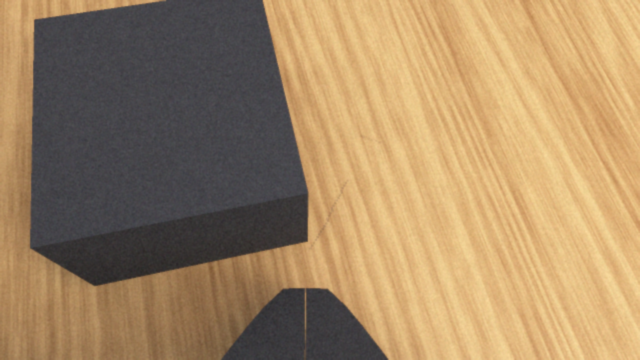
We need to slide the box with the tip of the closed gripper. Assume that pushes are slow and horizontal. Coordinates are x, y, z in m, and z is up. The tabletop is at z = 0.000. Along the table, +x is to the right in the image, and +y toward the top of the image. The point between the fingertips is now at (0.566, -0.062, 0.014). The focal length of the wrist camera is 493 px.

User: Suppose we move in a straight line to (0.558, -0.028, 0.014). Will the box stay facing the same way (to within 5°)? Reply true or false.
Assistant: false
